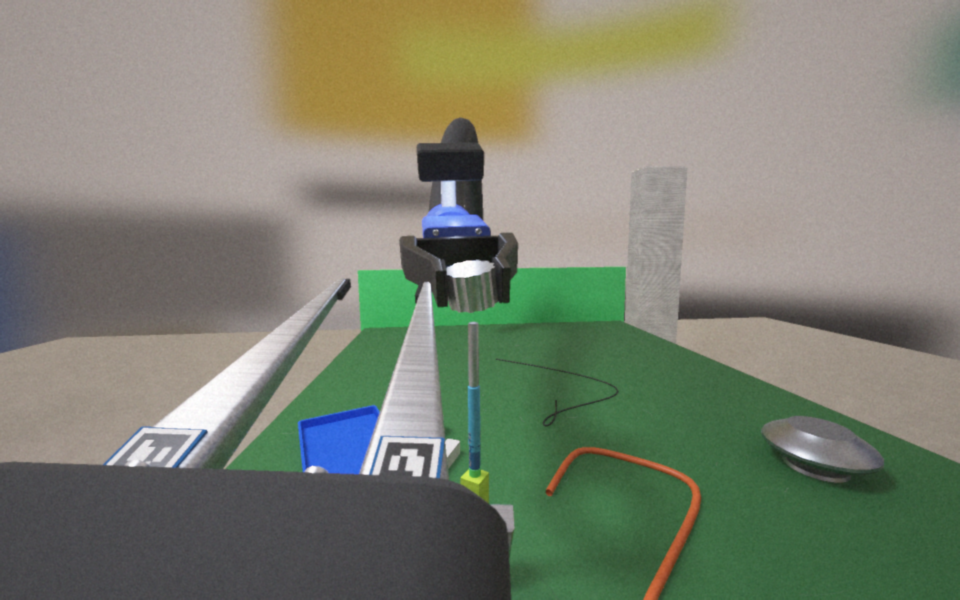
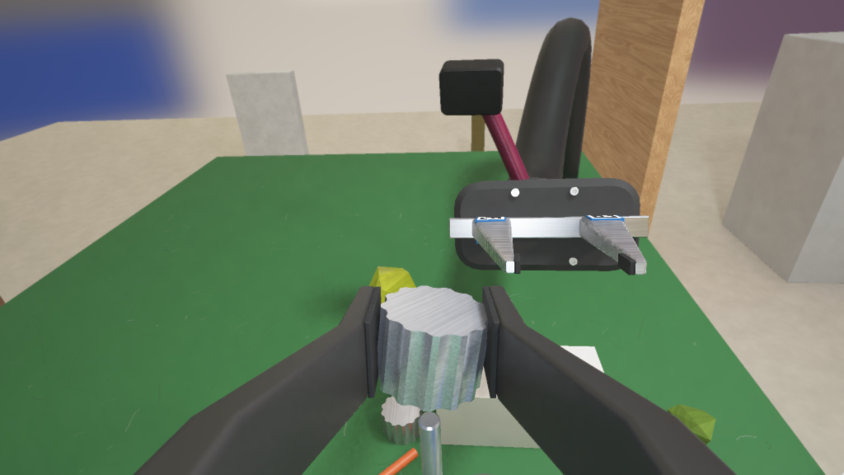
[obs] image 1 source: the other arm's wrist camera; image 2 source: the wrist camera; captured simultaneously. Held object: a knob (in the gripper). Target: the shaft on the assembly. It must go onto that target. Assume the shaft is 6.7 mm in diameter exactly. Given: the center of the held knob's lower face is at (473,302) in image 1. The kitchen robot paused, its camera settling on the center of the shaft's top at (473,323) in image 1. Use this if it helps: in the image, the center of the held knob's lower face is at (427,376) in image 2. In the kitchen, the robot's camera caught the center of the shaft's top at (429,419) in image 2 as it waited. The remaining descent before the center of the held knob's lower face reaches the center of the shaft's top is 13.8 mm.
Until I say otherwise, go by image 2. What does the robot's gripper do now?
Tilt the knob's top 9 degrees left and 12 degrees closer to the camera, pivoting on its leading end. Shift the knob 4.1 mm closer to the camera. Then guide it straight on.
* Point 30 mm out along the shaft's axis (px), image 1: (472,275)
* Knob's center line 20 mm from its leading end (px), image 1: (469,271)
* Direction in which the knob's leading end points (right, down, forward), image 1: [0.12, 0.92, 0.36]
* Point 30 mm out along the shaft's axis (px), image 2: (425,345)
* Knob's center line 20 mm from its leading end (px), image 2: (435,315)
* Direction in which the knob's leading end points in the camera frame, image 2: [-0.10, 0.95, 0.29]
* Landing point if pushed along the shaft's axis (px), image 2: (429,408)
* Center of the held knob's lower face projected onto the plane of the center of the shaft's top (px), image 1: (474,324)
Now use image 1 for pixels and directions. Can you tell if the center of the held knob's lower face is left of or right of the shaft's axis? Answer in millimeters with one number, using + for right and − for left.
+0.5
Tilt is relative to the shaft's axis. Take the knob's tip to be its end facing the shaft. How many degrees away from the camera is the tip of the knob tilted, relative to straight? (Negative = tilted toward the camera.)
14°
